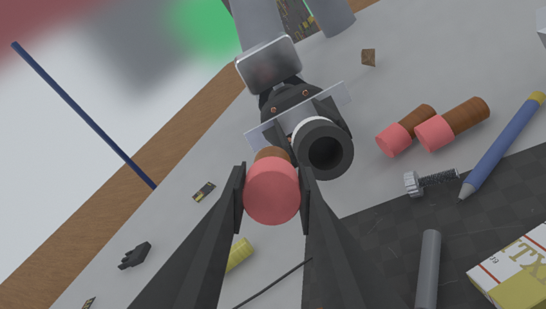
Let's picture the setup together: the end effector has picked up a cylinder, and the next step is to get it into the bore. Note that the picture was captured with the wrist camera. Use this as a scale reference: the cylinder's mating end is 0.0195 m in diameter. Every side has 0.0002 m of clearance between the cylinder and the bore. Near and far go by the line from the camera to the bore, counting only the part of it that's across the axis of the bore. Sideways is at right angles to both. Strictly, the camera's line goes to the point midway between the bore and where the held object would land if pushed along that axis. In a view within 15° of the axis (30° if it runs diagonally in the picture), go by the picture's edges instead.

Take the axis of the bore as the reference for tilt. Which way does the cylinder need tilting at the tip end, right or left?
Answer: Left

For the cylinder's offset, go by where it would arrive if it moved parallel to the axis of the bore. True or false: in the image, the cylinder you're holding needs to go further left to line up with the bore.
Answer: False
